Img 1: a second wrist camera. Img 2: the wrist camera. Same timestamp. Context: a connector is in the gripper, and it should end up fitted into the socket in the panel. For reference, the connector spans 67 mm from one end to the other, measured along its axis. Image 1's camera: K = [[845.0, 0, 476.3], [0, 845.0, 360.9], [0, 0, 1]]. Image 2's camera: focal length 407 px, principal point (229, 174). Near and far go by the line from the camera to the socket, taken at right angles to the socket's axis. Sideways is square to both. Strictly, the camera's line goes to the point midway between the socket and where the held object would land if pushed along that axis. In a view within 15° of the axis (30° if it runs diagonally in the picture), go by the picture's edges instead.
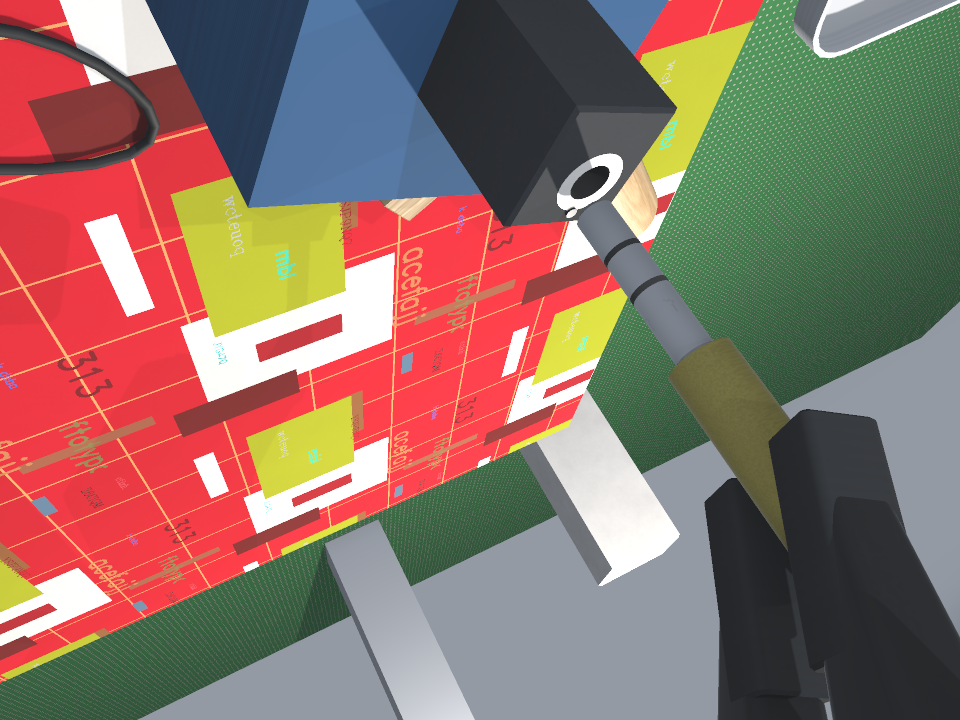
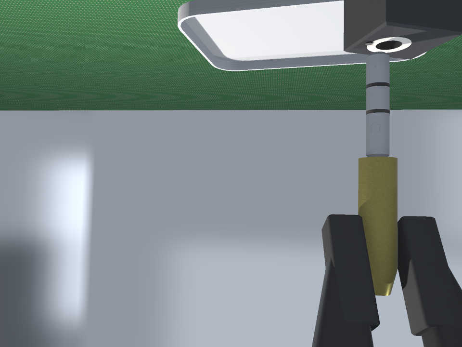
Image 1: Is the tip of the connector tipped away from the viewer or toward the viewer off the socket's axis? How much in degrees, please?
0°
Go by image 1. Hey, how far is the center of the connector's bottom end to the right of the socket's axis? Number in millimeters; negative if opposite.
-2
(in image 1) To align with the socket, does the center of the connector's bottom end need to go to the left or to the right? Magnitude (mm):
2 mm right
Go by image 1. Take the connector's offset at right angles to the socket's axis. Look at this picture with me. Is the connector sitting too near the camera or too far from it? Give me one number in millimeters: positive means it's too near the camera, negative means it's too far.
-2 mm
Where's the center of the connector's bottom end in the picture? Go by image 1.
(591, 210)
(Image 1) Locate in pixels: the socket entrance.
(589, 182)
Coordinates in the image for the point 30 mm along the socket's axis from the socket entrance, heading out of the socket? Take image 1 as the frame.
(699, 331)
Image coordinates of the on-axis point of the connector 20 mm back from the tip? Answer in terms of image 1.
(661, 306)
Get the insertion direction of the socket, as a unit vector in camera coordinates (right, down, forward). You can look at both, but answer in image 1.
[-0.46, -0.79, 0.40]
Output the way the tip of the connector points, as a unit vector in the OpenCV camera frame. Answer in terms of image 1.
[-0.46, -0.79, 0.40]
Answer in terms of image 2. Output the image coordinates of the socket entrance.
(388, 45)
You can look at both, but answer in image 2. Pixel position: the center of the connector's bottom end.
(377, 54)
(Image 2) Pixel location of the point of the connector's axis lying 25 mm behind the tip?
(377, 141)
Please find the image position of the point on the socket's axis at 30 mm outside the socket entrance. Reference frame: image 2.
(388, 148)
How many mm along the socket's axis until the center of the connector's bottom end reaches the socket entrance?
3 mm
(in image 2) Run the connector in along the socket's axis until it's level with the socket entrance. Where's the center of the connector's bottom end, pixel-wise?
(377, 44)
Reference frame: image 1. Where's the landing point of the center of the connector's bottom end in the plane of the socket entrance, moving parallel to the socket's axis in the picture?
(582, 197)
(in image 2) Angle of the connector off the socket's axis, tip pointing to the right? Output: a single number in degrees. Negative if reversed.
0
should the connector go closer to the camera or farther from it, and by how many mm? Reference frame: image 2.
farther from the camera, 1 mm
